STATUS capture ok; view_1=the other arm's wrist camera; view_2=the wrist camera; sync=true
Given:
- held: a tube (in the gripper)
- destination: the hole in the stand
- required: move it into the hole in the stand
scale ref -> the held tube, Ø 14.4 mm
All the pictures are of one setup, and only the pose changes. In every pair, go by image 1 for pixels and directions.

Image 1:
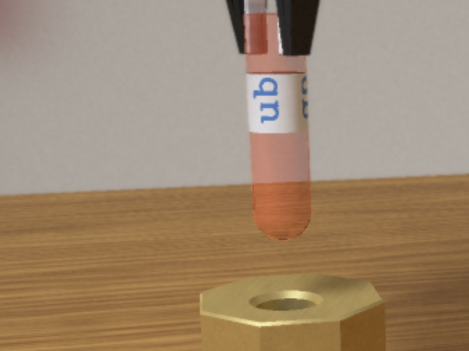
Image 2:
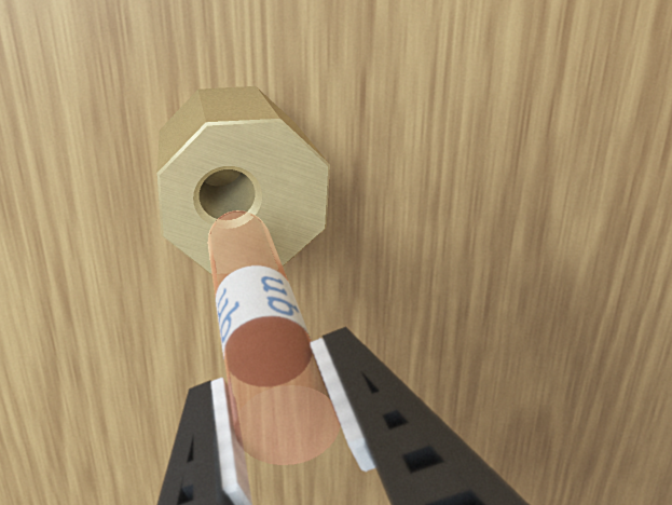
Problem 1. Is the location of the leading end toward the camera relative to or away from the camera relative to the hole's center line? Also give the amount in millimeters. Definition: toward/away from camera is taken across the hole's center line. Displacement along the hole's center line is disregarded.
0.0 mm
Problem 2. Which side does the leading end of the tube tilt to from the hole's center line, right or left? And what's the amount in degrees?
0°
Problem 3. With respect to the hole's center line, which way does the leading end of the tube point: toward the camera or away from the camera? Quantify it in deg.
0°

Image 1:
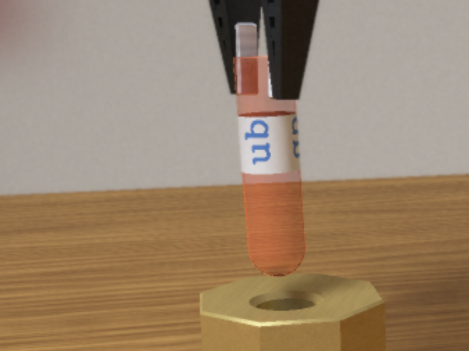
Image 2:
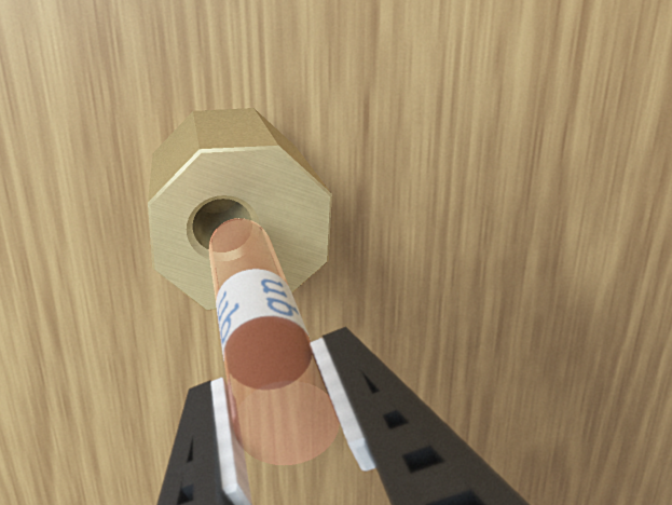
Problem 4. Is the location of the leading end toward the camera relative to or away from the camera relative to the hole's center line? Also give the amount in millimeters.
away, 2.6 mm
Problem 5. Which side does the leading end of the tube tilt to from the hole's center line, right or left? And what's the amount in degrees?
right, 2°
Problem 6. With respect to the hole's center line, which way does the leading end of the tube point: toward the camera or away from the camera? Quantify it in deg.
0°

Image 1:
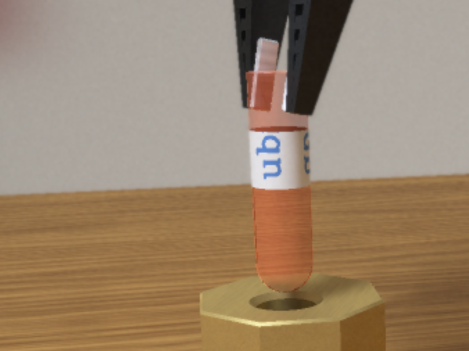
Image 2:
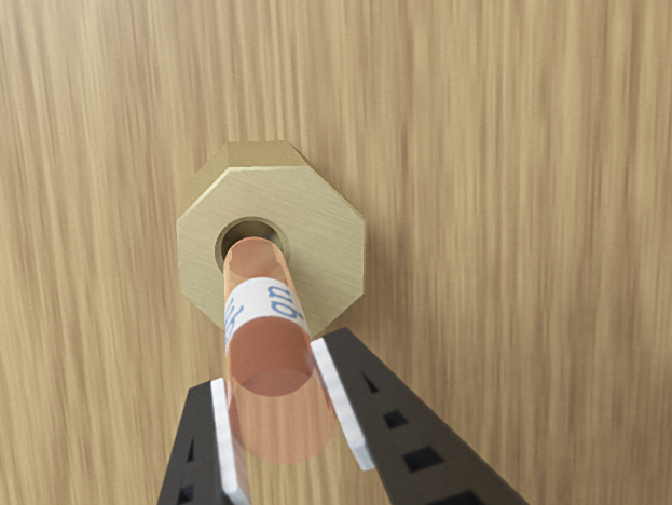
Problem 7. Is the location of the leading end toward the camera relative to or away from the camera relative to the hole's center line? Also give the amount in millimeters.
0.0 mm
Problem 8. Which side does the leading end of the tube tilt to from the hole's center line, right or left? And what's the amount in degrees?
0°
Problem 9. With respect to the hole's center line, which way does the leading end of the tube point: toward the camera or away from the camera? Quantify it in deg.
0°
